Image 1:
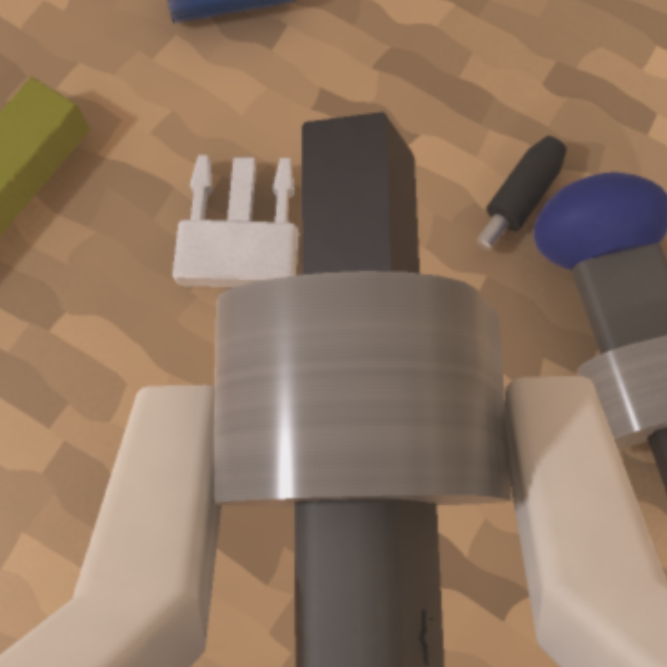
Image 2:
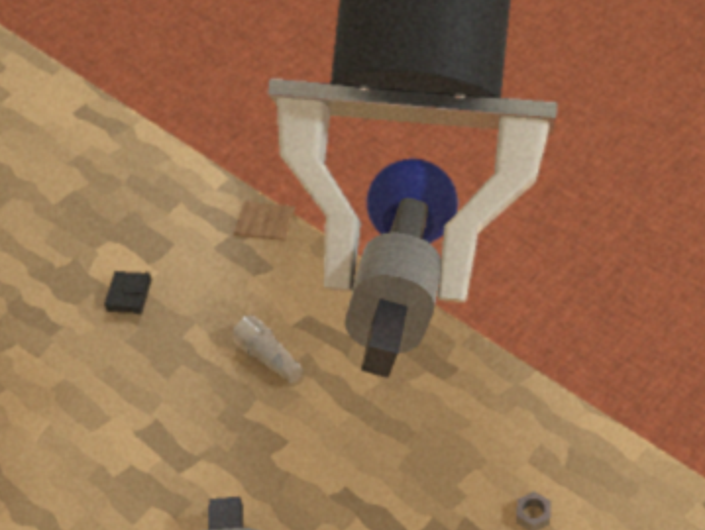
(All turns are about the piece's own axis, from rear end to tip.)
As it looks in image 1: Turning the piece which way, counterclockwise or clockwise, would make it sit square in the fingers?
clockwise
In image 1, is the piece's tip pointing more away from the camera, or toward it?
away
